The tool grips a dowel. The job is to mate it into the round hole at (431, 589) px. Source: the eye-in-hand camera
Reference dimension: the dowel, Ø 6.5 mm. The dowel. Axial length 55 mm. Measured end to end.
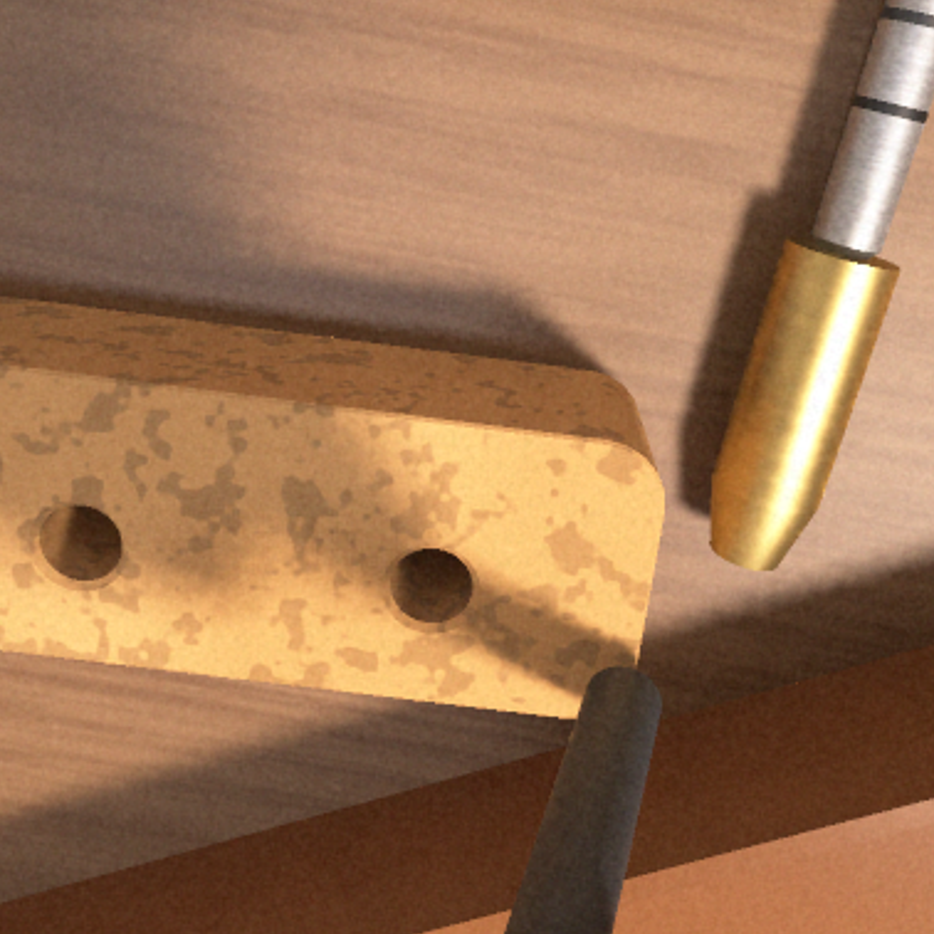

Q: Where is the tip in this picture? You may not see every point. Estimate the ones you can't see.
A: x=623, y=697
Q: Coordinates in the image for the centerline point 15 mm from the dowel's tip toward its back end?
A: x=592, y=810
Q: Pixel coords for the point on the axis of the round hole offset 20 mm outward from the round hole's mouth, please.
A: x=410, y=725
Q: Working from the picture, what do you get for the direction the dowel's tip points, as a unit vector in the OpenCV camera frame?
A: [0.25, -0.29, 0.92]
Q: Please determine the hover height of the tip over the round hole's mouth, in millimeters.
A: 2.0
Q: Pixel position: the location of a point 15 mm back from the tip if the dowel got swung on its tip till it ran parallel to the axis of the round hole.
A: x=642, y=812
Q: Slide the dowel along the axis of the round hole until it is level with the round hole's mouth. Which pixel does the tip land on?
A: x=621, y=685
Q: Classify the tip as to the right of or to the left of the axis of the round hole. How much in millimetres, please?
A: 16.2 mm right
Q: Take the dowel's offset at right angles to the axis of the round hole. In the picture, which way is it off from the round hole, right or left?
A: right
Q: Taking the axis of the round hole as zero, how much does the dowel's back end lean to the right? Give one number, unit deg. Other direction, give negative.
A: -13.7
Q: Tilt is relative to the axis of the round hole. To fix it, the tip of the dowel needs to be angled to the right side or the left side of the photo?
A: It needs to be angled to the left side.
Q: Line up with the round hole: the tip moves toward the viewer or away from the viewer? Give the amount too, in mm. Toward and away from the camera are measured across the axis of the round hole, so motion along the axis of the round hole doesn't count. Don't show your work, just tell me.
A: 9.4 mm toward
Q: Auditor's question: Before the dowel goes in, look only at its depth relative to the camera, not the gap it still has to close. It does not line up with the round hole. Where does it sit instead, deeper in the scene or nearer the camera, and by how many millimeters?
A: Deeper in the scene, 9.4 mm
